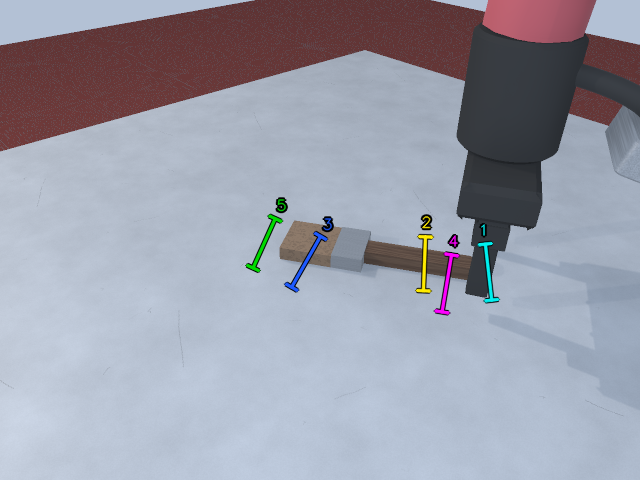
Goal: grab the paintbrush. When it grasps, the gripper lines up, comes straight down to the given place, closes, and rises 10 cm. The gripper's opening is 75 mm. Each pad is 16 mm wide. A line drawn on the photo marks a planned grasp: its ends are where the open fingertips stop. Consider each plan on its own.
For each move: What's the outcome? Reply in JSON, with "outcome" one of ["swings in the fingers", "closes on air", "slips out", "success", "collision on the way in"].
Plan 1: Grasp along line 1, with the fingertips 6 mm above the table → {"outcome": "closes on air"}
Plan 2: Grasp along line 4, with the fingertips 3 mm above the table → {"outcome": "success"}
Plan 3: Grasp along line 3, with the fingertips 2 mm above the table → {"outcome": "collision on the way in"}
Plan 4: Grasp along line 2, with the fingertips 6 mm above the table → {"outcome": "success"}
